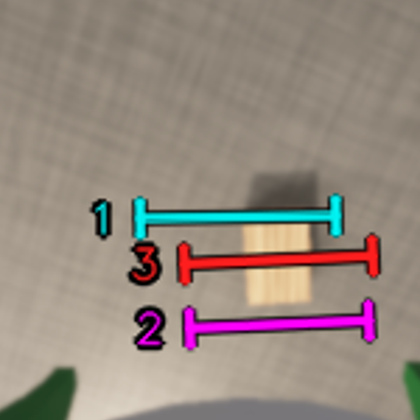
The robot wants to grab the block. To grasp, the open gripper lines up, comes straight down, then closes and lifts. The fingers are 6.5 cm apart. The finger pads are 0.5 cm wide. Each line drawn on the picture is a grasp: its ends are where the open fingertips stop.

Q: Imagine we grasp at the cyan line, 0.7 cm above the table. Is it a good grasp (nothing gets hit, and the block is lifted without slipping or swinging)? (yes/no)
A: no
